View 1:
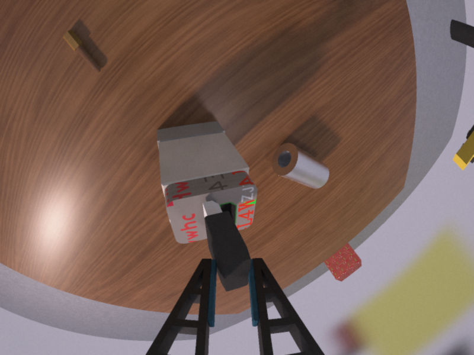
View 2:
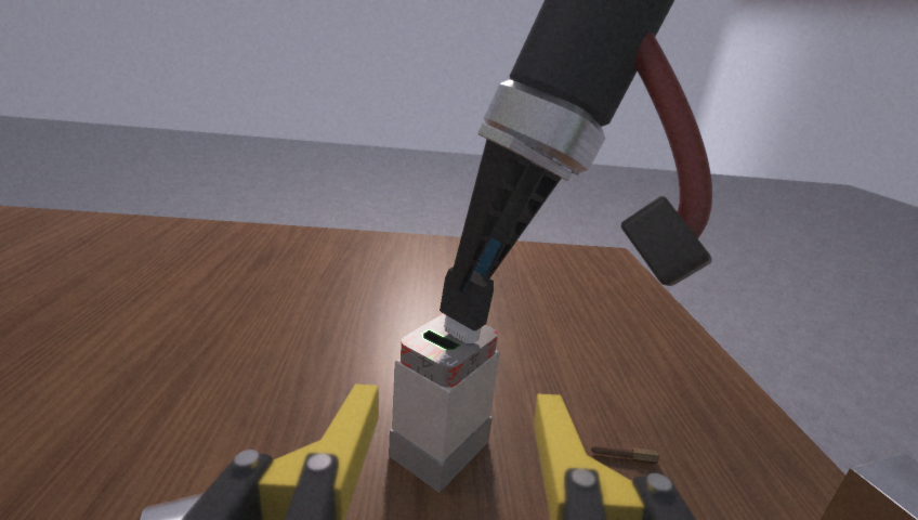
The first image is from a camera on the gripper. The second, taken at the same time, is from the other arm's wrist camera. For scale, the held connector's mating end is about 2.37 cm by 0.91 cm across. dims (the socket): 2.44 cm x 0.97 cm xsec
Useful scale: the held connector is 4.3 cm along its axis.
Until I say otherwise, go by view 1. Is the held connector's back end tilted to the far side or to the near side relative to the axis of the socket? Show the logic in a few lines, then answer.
If it were straight, the held connector would be seen about 50° from end-on
It's seen about 45° from end-on
Its back end leans 50 - 45 = 5° to the near side, so its tip points to the far side
Answer: Near side
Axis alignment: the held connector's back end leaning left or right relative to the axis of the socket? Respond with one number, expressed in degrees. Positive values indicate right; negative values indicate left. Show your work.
Tip at (211, 216)
30 mm back along its center line: (228, 256)
If it were straight, that would be at (228, 258)
The difference has a component of 1.3 px right
At about 2.02 px/mm, that's 1.3 / 2.02 = 0.6 mm
Its back end leans asin(0.6 / 30) = 1° that way, so its tip points left
Answer: +1
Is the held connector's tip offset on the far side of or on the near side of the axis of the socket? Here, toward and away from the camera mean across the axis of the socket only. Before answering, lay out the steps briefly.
View 1: tip at (211, 216), socket at (228, 216)
View 2: tip at (459, 334), socket at (439, 340)
Let g be the gap along the axis, d the offset away from view 1's camera, and s the offset to the right in view 1
s ≈ -9.2 mm
In view 1 it looks -4.1 mm out along the axis: 0.79 g + 0.62 d + 0.03 s = -4.1
In view 2 it looks 12.3 mm across the axis (right is positive): -0.92 d - 0.39 s = 12.3
Solving: g = 2.6 mm, d = -9.5 mm
Answer: Near side
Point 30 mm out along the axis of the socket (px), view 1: (245, 255)
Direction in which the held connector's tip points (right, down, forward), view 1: [-0.35, -0.52, 0.78]
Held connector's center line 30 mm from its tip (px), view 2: (467, 293)
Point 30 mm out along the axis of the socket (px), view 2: (442, 297)
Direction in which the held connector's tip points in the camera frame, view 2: [-0.16, 0.88, 0.44]
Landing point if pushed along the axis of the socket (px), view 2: (459, 337)
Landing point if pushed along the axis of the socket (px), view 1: (210, 212)
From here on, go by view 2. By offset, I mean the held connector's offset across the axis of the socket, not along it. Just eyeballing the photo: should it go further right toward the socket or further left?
It should go further left.
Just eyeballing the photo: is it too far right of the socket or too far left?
It's too far right.
